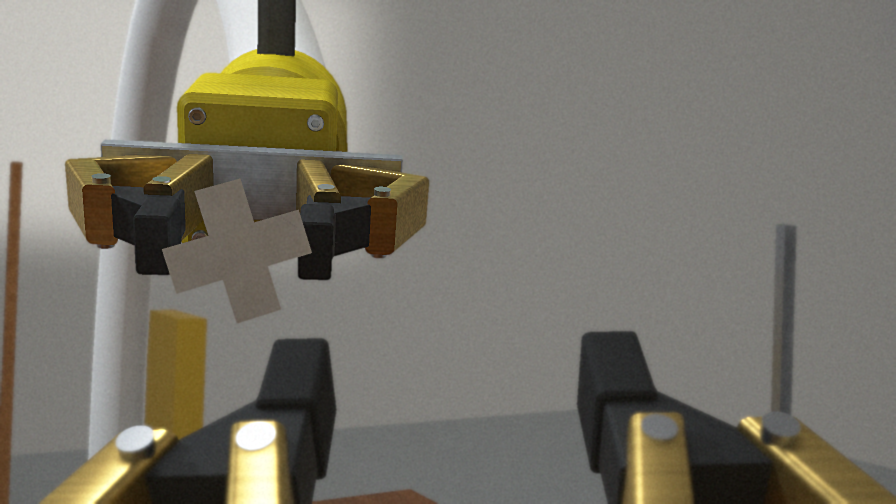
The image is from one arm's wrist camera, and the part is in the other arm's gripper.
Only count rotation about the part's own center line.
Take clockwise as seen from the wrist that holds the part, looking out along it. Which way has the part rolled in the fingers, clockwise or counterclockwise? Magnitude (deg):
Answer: 19 degrees clockwise

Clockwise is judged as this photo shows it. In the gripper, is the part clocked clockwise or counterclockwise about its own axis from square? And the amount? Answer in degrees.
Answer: 19 degrees counterclockwise

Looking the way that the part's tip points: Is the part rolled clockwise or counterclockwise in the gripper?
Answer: Clockwise
